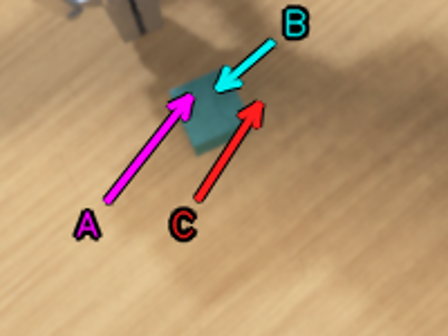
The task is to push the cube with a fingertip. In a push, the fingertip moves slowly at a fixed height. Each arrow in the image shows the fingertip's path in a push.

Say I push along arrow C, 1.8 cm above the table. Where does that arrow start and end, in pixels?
From (198, 198) to (258, 105)

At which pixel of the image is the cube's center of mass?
(210, 112)

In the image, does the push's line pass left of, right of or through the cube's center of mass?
Right of it

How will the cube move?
It slides, and turns counterclockwise by about 20° (seen from above).
